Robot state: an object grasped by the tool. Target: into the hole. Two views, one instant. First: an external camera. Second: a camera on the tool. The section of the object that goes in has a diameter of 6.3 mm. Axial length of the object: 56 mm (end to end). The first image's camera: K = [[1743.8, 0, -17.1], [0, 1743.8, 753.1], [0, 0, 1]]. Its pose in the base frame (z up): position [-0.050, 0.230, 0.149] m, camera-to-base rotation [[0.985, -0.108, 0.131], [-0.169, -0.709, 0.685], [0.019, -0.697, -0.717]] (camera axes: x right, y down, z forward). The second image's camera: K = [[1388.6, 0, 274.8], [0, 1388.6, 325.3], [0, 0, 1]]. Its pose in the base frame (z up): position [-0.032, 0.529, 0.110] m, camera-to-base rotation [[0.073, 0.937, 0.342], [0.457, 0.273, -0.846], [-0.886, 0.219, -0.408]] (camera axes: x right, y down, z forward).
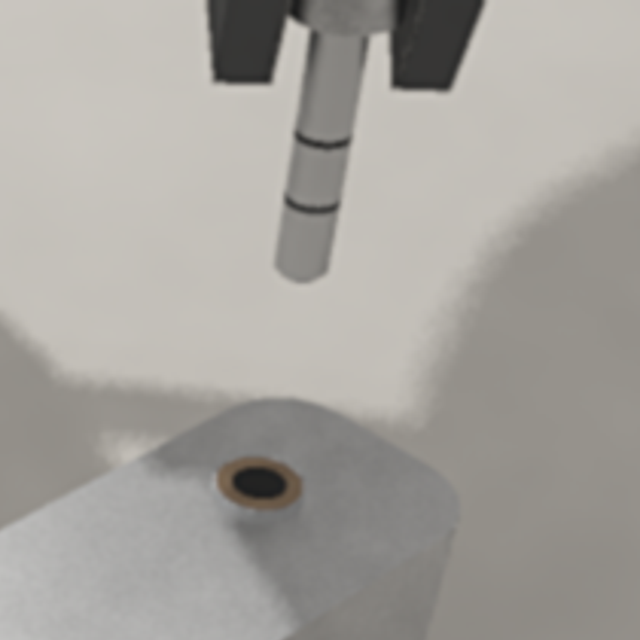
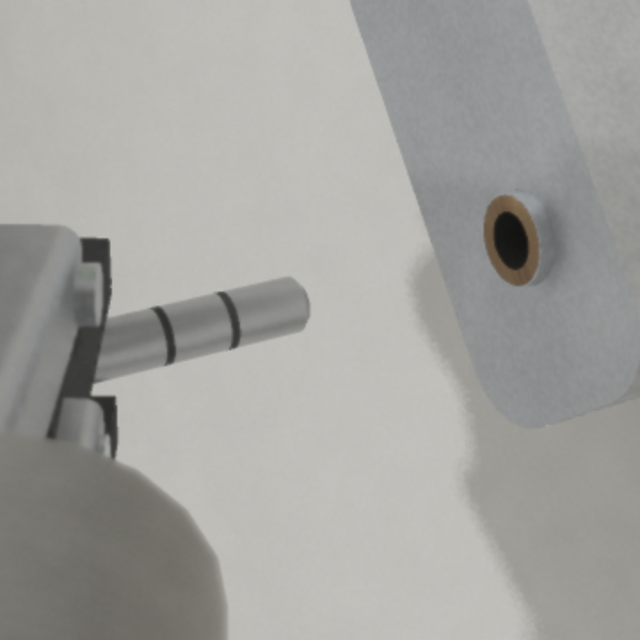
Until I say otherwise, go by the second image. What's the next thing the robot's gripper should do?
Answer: Move the object 0.1 cm up in the image. Then push it straight in.
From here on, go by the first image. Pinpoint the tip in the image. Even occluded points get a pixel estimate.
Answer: [299, 273]
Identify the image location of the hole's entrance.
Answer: [259, 483]
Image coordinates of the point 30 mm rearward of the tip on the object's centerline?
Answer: [343, 10]
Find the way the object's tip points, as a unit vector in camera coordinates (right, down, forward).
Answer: [-0.02, 0.70, 0.72]
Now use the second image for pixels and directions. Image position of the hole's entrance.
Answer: [510, 240]
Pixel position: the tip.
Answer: [300, 302]
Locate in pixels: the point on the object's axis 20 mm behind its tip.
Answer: [132, 342]
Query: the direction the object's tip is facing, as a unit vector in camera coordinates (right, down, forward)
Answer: [0.89, -0.22, 0.41]
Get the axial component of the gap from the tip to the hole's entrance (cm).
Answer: 2.9 cm
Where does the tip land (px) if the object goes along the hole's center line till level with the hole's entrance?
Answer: [515, 250]
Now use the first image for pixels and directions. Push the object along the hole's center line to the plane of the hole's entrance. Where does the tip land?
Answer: [265, 478]
